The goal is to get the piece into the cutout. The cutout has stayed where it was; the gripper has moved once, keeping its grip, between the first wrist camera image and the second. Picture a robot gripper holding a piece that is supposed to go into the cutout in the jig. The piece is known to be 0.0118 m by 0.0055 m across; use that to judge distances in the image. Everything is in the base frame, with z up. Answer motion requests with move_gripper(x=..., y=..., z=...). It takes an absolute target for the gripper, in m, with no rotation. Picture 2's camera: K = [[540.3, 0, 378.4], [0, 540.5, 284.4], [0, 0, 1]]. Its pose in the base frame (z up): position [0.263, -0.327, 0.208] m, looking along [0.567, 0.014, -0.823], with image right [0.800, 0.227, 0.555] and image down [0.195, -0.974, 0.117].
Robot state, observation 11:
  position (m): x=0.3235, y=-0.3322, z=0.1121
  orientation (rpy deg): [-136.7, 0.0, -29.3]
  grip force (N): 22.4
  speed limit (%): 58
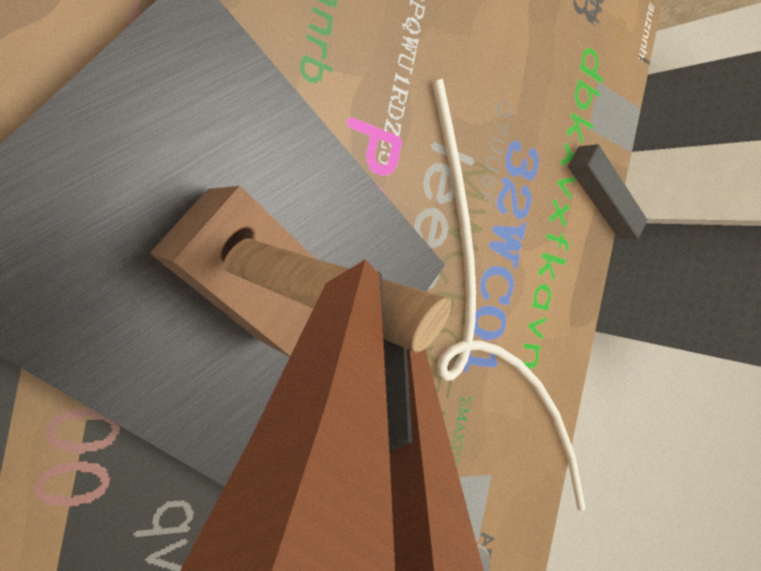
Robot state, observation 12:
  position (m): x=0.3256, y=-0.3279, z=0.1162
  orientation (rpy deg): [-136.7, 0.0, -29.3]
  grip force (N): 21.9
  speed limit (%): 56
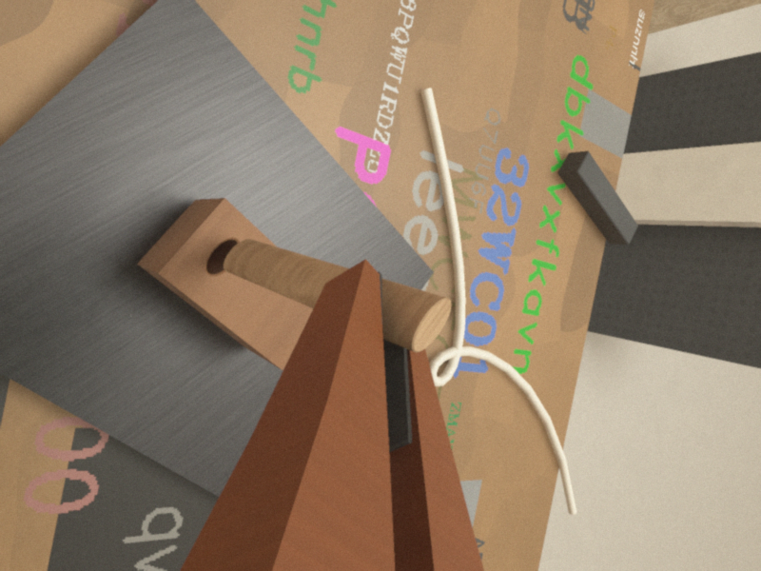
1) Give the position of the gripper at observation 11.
x=0.3235, y=-0.3322, z=0.1121

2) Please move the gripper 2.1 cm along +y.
move_gripper(x=0.3256, y=-0.3069, z=0.1162)
